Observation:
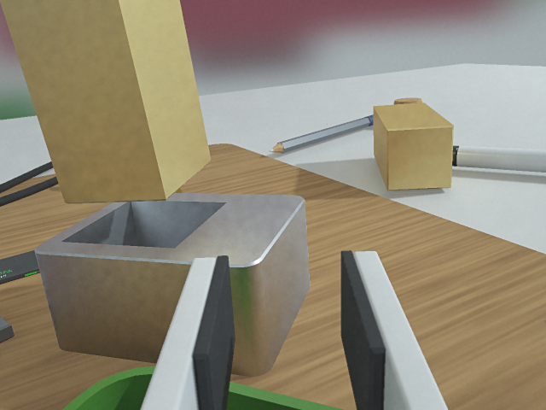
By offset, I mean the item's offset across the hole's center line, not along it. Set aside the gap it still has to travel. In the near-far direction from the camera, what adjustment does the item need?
Move it nearer the camera.
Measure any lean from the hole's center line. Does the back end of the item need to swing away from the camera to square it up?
Yes
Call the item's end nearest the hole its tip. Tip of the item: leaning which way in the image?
Right
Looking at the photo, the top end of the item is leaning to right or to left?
left
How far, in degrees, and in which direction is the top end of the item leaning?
4° to the left
